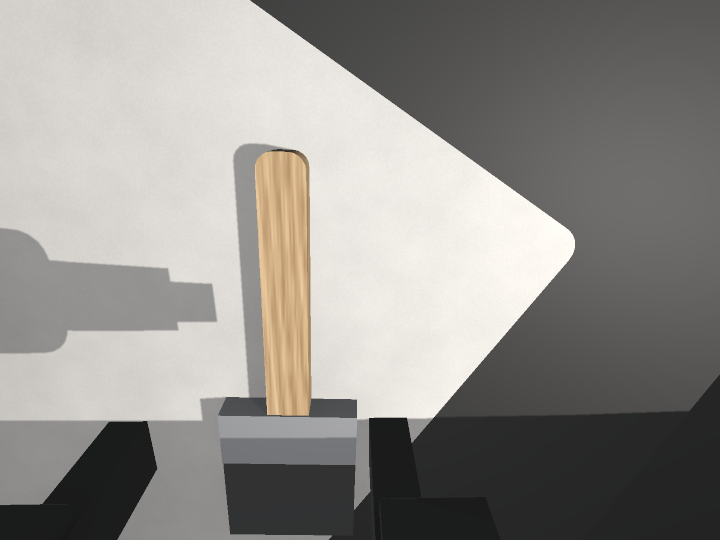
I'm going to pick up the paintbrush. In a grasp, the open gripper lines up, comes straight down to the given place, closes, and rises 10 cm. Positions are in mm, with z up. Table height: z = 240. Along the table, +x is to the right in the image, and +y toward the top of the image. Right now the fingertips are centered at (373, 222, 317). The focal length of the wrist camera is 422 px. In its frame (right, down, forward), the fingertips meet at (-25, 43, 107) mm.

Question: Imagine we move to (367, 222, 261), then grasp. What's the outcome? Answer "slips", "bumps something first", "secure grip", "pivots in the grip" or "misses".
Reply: misses

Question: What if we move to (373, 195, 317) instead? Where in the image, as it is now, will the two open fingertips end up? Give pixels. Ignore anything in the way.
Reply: (171, 521) and (368, 517)

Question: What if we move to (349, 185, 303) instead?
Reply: (115, 505) and (288, 502)

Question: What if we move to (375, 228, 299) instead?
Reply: (187, 379) and (375, 376)
